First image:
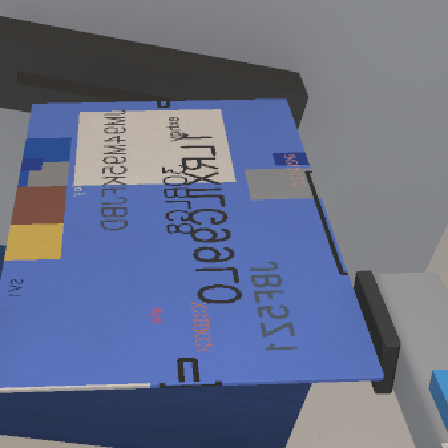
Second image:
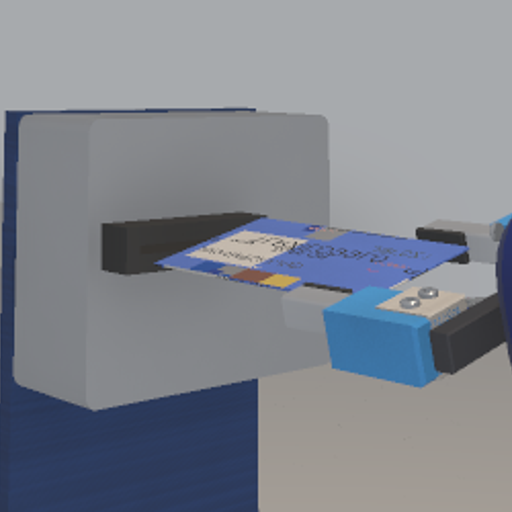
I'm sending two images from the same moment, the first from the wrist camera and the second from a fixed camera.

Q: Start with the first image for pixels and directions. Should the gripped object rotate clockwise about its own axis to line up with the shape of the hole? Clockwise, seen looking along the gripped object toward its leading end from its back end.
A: yes
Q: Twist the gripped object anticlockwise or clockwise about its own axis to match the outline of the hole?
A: clockwise
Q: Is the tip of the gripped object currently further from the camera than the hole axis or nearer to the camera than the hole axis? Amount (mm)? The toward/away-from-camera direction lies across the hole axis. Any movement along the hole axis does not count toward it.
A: 0.6 mm nearer
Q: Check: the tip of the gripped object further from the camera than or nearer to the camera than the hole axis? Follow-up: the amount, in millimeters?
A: 0.6 mm nearer
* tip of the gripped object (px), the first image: (160, 102)
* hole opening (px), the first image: (147, 100)
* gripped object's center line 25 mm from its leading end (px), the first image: (165, 160)
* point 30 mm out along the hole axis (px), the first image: (151, 170)
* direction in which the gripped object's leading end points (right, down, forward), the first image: [-0.05, -0.57, 0.82]
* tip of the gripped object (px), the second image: (210, 240)
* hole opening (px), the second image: (200, 244)
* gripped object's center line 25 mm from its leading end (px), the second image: (264, 249)
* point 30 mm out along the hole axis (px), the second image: (264, 255)
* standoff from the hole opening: 2.6 mm
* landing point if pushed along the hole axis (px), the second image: (205, 239)
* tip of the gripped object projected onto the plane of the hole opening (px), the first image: (159, 97)
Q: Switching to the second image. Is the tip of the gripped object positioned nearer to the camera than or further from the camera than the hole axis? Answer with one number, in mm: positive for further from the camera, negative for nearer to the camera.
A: +2.1
